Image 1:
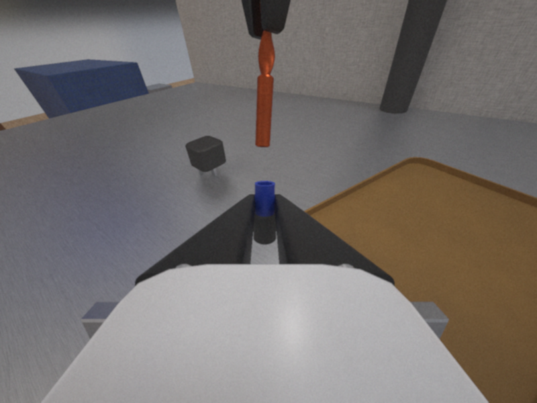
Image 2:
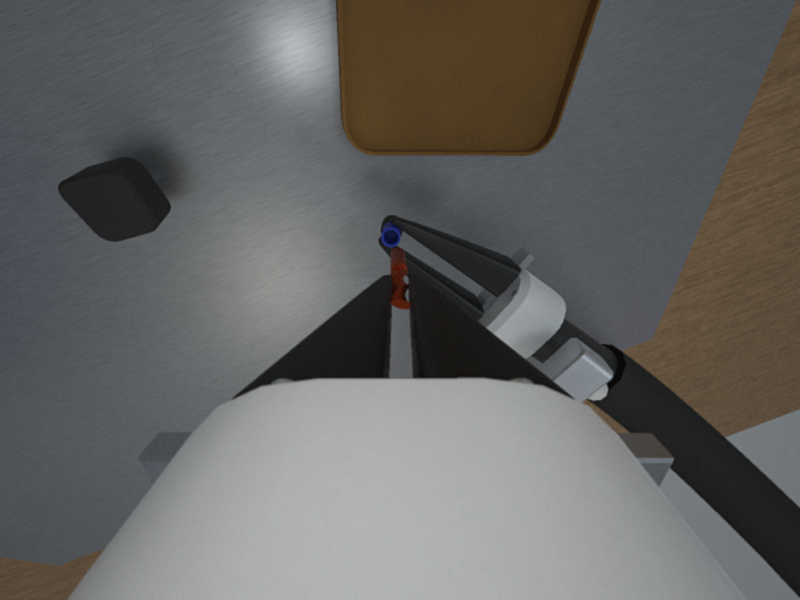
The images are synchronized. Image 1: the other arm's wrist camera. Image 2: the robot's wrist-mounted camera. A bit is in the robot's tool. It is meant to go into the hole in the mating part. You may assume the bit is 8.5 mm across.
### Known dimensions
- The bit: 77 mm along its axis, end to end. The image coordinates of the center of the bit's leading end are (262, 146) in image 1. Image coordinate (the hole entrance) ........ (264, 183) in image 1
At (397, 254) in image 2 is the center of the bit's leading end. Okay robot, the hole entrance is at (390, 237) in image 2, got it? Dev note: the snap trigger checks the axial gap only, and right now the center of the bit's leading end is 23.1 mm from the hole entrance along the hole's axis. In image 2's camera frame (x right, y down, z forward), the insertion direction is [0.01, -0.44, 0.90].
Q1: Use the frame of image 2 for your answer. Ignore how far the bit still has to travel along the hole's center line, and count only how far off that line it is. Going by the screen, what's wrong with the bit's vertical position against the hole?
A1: It's low
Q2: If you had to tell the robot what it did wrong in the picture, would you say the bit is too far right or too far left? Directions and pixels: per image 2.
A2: I'd say it's too far right.
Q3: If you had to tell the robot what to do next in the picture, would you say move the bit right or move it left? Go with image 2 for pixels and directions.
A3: I'd say move it left.
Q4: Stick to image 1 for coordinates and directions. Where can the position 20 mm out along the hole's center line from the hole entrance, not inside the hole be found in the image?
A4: (264, 151)
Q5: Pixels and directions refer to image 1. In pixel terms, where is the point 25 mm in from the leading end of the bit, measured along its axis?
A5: (264, 97)
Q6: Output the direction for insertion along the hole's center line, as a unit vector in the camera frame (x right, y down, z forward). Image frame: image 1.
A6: [0.00, 0.93, 0.37]
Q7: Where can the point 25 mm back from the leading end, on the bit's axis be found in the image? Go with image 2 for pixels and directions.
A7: (398, 265)
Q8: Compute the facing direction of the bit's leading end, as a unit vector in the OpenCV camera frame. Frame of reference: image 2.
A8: [-0.01, -0.40, 0.92]
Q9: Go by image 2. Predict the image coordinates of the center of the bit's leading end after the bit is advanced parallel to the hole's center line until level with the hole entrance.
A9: (397, 244)
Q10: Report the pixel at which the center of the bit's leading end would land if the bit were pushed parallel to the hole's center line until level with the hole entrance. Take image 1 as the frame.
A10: (262, 186)
